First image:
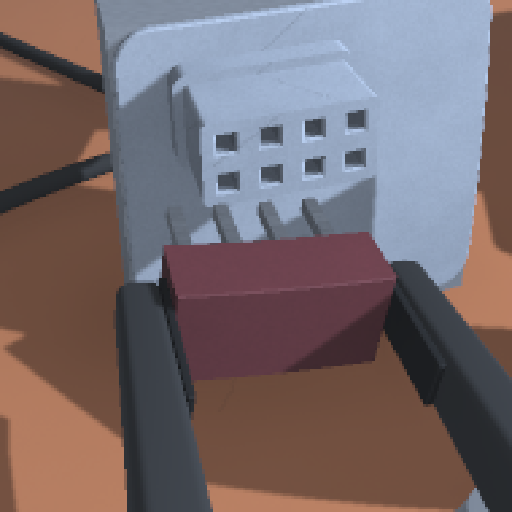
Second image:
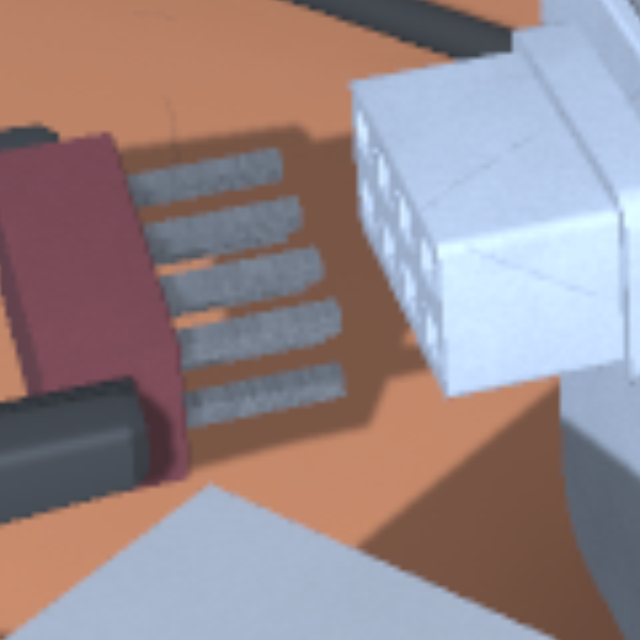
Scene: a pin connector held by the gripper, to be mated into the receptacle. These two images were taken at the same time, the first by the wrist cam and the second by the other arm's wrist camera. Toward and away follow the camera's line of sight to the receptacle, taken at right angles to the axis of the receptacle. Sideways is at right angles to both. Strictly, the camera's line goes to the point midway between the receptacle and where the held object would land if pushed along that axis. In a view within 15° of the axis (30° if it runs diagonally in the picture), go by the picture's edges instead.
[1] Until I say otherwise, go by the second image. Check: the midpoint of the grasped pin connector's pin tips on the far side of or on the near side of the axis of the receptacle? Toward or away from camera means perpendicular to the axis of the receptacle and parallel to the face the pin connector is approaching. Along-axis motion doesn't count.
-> Far side
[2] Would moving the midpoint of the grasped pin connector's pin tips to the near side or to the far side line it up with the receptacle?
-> Near side
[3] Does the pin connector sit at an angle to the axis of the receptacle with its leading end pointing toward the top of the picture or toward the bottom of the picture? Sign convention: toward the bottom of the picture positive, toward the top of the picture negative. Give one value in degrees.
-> 0.0
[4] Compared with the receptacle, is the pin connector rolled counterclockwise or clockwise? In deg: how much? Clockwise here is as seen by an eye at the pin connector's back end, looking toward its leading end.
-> Clockwise, 7.6°
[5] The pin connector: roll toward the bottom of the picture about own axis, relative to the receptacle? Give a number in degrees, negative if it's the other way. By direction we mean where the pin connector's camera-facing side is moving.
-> 7.6
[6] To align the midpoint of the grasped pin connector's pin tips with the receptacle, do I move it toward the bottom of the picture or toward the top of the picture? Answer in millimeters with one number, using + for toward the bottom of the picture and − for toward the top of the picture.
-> -2
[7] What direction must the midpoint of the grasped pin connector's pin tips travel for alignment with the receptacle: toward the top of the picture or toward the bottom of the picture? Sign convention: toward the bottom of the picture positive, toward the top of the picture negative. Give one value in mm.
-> -2
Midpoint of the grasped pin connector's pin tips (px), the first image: (239, 227)
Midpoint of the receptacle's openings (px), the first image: (292, 153)
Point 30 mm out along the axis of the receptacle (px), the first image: (349, 248)
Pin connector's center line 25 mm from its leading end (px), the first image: (276, 317)
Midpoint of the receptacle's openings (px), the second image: (397, 234)
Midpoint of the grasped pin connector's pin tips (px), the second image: (310, 268)
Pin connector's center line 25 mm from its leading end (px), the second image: (58, 318)
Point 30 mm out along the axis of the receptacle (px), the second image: (83, 296)
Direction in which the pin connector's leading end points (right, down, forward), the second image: [0.96, -0.16, 0.23]
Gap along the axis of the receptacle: 6 mm
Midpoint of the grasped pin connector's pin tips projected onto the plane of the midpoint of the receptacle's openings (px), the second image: (373, 256)
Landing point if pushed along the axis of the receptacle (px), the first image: (231, 208)
